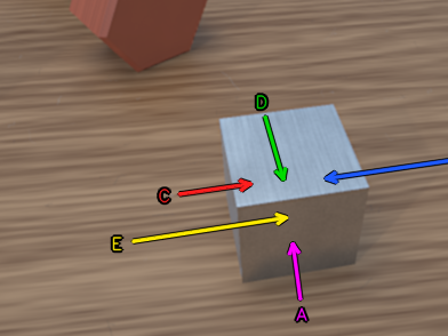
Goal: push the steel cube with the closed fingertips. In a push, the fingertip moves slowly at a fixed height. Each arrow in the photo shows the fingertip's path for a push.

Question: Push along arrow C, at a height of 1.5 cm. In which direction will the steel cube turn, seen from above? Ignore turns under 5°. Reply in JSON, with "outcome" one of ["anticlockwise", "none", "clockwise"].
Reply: {"outcome": "clockwise"}
